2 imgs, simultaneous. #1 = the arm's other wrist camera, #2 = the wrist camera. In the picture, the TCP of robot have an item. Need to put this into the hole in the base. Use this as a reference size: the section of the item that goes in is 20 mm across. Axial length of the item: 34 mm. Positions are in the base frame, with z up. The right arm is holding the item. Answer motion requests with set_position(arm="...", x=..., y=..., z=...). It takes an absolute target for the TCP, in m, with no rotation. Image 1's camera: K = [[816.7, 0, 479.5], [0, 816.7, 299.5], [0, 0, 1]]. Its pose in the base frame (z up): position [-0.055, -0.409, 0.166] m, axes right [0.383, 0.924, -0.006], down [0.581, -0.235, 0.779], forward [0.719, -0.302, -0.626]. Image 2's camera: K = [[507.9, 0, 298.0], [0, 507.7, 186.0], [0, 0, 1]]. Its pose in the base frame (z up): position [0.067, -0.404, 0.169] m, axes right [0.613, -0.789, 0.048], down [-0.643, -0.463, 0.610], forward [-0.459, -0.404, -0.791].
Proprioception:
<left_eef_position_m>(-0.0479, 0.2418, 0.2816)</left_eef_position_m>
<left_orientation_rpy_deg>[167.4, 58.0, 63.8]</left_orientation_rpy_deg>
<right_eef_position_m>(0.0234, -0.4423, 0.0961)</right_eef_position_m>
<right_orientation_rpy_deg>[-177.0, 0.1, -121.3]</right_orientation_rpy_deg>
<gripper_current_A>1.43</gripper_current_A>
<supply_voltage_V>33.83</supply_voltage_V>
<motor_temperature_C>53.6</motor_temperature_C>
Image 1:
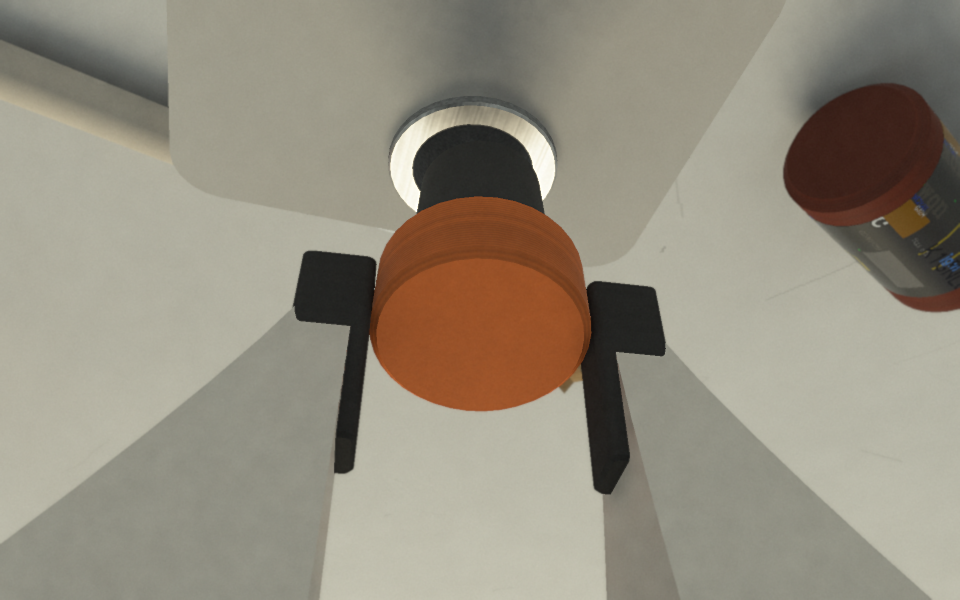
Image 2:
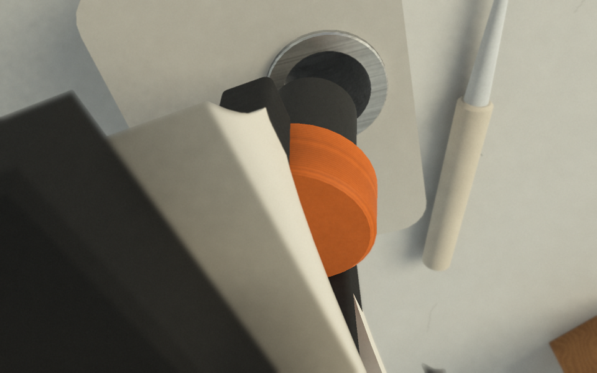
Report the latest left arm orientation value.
[167.4, 58.0, 63.8]
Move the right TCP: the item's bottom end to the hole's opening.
set_position(arm="right", x=0.0262, y=-0.4449, z=0.0871)
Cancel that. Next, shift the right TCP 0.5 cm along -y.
set_position(arm="right", x=0.0234, y=-0.4473, z=0.0961)
